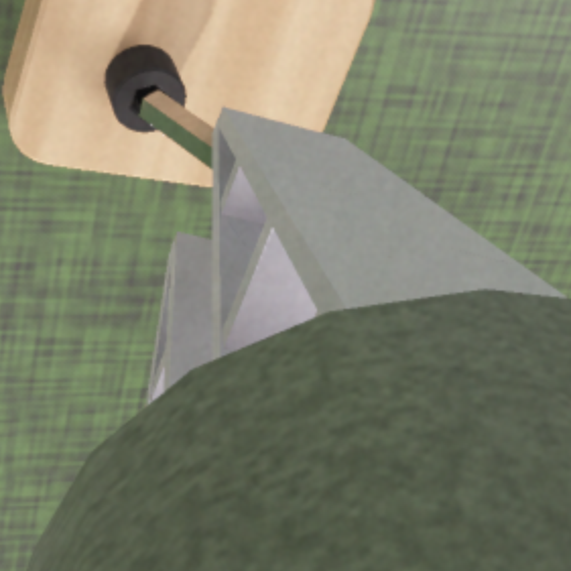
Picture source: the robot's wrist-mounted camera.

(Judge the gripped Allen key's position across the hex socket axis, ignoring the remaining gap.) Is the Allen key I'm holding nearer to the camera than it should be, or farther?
It's nearer than it should be.
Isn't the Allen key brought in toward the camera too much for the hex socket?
Yes
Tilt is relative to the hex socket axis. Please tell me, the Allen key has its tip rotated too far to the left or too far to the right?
Too far to the left.
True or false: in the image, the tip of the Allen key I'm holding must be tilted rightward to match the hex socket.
True
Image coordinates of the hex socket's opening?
(150, 102)
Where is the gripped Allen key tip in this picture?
(153, 106)
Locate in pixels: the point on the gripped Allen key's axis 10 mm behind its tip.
(193, 135)
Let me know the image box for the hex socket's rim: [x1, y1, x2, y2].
[132, 86, 167, 117]
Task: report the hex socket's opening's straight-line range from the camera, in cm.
16.4 cm
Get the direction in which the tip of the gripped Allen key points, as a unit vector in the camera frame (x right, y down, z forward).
[-0.49, -0.33, 0.81]
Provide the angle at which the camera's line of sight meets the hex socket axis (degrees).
33 degrees
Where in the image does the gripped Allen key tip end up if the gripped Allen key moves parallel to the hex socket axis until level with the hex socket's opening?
(147, 92)
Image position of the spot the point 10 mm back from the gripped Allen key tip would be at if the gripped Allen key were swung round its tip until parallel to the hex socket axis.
(169, 146)
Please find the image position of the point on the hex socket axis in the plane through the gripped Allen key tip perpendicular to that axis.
(155, 116)
